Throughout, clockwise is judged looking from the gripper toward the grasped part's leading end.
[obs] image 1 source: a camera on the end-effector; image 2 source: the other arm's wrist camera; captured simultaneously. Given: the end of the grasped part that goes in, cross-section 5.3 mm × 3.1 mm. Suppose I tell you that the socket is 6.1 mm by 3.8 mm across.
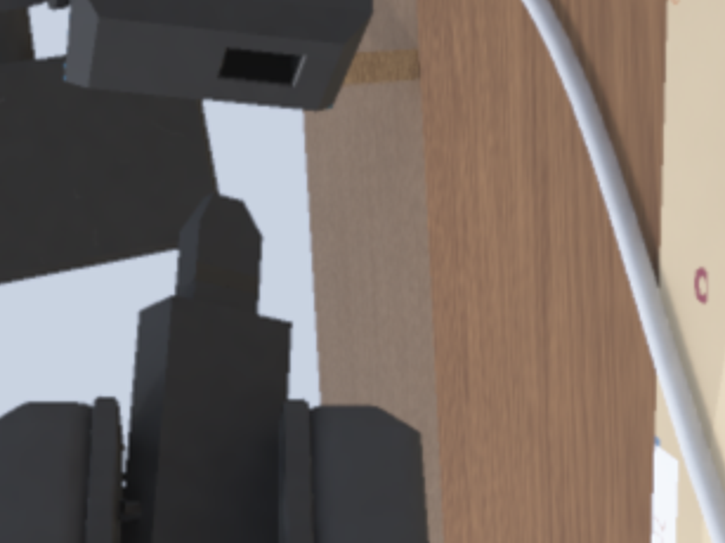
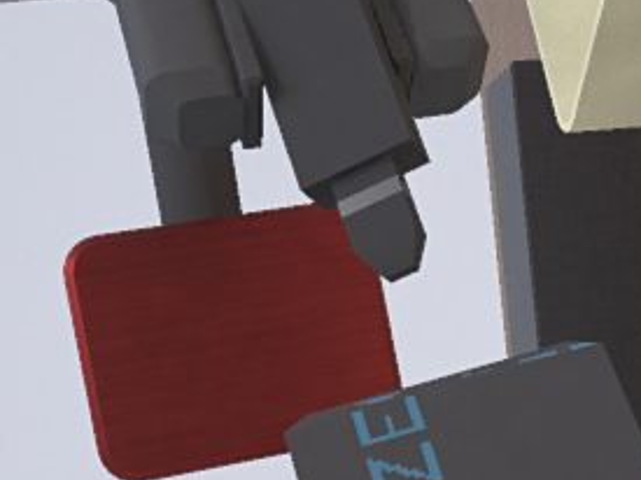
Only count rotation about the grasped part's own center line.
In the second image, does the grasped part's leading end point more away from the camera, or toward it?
Toward
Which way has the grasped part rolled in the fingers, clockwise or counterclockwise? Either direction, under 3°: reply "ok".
Clockwise
